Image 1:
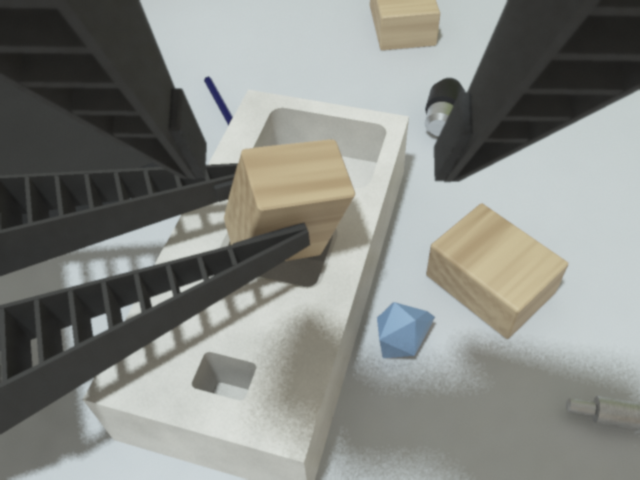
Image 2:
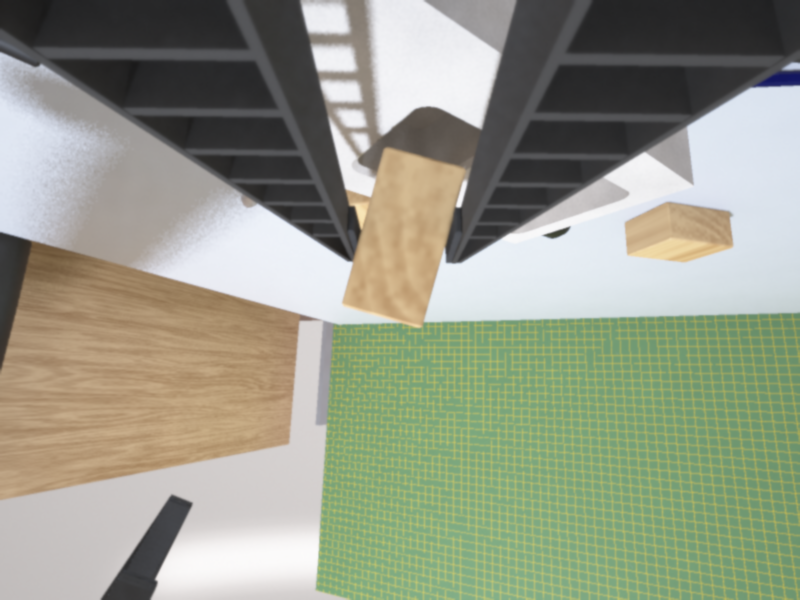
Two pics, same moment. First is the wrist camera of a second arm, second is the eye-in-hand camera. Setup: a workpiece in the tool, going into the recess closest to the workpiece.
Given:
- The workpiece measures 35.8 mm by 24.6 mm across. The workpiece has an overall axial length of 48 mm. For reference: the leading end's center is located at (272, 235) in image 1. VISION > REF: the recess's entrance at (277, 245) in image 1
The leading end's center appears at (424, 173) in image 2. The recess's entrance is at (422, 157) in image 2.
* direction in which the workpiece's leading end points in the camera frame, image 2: [0.27, -0.96, -0.03]
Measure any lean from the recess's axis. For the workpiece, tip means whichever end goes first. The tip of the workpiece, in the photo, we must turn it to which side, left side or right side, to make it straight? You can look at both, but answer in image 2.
left
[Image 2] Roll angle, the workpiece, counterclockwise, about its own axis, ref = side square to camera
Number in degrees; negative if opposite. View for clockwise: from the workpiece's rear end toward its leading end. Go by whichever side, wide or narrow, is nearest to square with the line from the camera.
3
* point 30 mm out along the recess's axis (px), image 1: (270, 198)
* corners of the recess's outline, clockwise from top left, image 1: (242, 209), (335, 228), (314, 286), (216, 264)
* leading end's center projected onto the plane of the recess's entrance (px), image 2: (424, 155)
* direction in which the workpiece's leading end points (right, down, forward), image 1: [-0.25, 0.46, 0.85]
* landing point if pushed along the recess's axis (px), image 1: (274, 245)
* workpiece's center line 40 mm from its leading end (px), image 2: (391, 291)
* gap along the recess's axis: 7 mm
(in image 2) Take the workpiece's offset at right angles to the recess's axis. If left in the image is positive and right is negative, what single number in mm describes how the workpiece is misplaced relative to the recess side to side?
-1 mm
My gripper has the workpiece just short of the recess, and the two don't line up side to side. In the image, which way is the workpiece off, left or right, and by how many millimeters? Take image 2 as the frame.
Right, 1 mm
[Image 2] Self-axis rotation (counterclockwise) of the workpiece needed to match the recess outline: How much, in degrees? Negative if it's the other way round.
-35
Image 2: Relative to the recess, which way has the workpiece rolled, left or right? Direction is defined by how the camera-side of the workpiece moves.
left
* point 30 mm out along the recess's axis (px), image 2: (420, 243)
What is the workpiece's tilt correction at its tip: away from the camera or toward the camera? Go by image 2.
The tip needs 13° away from the camera.
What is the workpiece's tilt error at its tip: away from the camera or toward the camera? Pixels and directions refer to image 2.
The tip is off by 13° toward the camera.
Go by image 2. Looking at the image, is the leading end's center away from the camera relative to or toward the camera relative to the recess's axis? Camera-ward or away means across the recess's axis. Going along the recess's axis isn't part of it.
toward
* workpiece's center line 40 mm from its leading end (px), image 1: (294, 183)
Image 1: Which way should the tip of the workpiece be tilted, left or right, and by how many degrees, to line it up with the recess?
Right, 15 degrees
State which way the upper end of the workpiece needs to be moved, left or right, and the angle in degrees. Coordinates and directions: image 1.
Left, 15 degrees
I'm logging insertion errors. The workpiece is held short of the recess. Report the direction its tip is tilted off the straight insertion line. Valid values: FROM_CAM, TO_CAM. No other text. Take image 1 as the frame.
FROM_CAM
